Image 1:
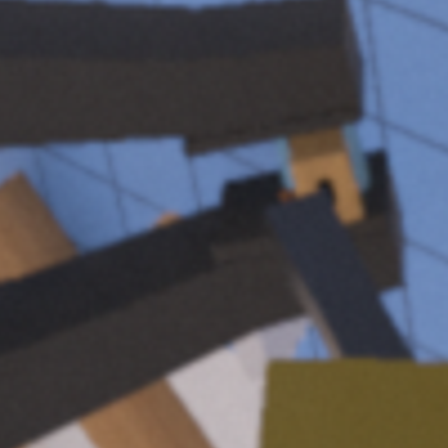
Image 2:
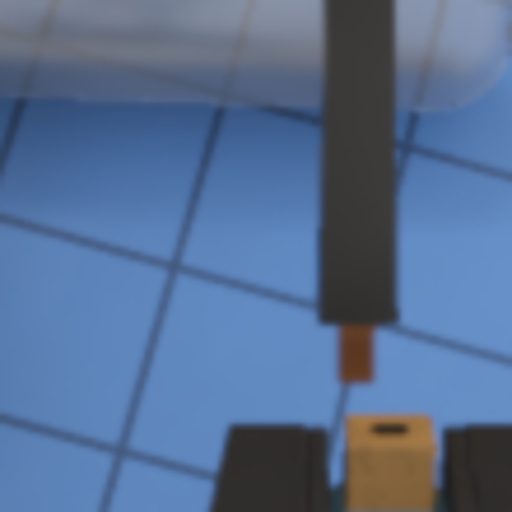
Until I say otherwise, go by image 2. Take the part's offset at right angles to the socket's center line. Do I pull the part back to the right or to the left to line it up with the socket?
right
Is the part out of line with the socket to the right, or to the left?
left
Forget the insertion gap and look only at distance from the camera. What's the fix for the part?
Move it away from the camera.
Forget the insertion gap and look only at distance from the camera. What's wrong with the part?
Too close to the camera.
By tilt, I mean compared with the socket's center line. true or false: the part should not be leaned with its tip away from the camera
false
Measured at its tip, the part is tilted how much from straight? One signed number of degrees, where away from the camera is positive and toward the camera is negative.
-10°
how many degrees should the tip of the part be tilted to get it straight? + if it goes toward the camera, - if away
-10°
